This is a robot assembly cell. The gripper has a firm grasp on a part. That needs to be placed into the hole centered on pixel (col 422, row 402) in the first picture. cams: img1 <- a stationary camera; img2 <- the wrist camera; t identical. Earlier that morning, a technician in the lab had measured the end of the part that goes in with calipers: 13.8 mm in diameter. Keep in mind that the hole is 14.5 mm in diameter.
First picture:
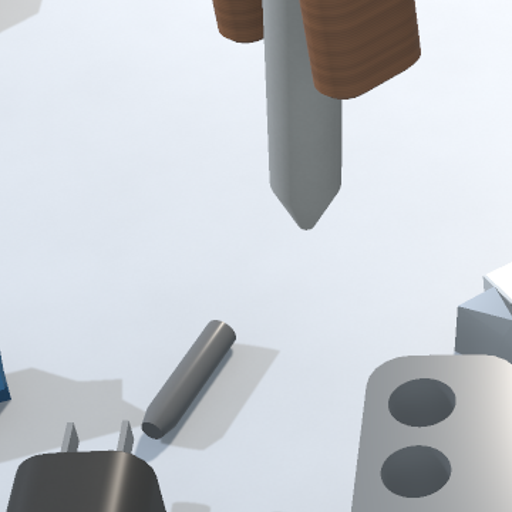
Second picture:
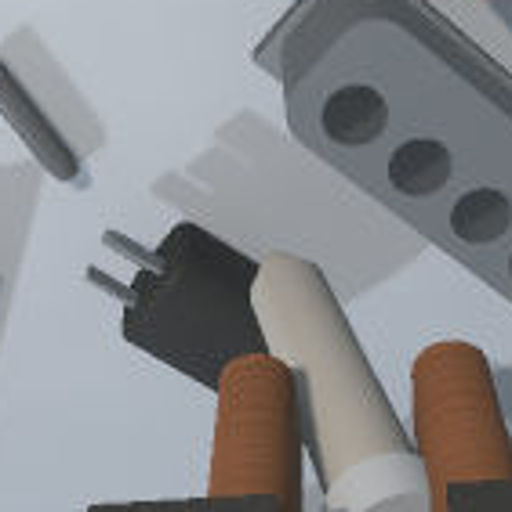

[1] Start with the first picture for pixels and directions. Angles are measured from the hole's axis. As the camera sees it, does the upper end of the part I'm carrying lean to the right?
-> Yes
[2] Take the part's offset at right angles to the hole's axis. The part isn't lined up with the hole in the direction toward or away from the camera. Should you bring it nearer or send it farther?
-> Nearer
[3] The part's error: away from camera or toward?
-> Away from the camera.
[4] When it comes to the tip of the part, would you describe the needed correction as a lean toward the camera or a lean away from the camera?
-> Toward
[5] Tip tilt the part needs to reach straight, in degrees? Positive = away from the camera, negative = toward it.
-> -9°
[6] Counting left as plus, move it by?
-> -18.4 mm
